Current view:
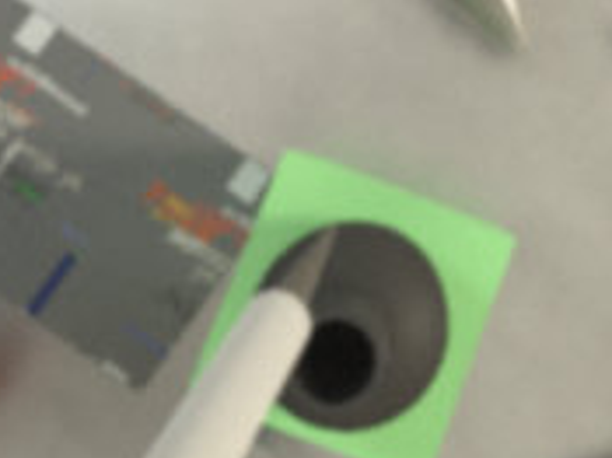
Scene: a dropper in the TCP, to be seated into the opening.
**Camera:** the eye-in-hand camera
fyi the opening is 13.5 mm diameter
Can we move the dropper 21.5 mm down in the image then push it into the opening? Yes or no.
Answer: No. Swing the dropper's tail end 8 deg right and 17 deg up in the image, pivoting on its leading end. Then make that move, and guide it straight in.
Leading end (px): (333, 227)
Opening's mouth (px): (334, 361)
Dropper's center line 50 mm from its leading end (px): (250, 366)

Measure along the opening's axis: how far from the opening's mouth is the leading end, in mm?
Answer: Can't tell exactly when looking along the axis: roughly 3 to 27 mm. A side view would settle it.
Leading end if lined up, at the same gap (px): (331, 370)
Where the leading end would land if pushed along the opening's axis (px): (336, 225)
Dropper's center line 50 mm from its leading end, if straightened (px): (309, 245)
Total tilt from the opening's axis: 19 deg
